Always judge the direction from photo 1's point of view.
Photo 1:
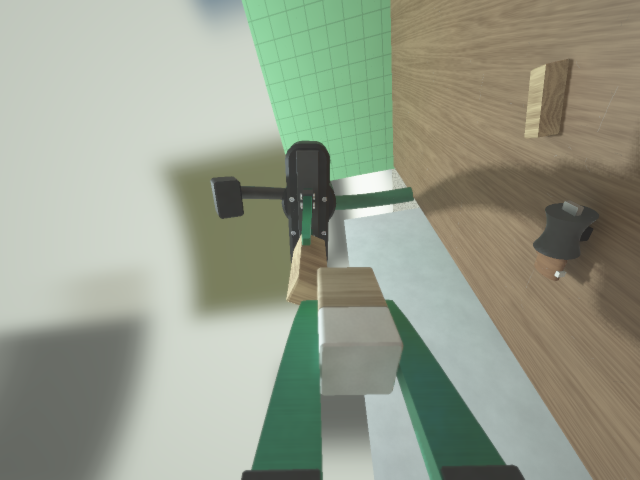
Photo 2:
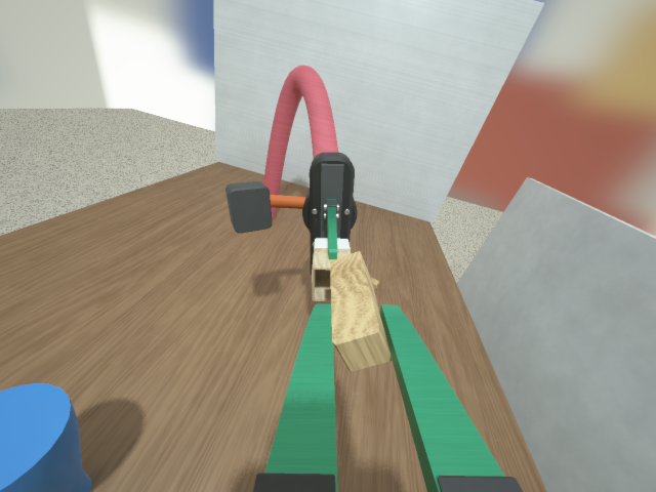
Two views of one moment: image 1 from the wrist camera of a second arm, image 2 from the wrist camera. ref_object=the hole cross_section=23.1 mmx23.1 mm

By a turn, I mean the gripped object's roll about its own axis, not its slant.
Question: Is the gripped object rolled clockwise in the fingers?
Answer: yes
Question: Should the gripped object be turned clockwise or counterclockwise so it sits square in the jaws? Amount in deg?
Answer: counterclockwise, 24 deg
